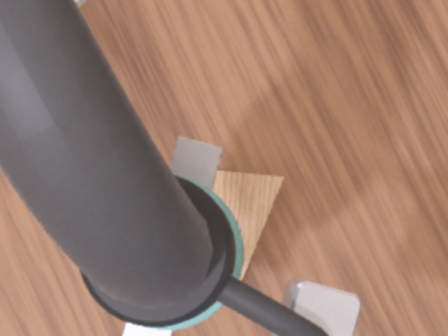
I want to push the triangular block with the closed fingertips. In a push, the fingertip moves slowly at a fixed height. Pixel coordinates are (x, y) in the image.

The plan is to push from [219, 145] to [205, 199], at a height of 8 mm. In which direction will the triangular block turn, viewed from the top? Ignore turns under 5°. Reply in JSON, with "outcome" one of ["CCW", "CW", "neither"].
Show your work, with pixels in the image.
In the image, it goes mostly down.
The center of mass is at [242, 215].
The push's line passes left of the center of mass.
Pushing down, left of the center of mass, turns it counterclockwise.
Answer: {"outcome": "CCW"}
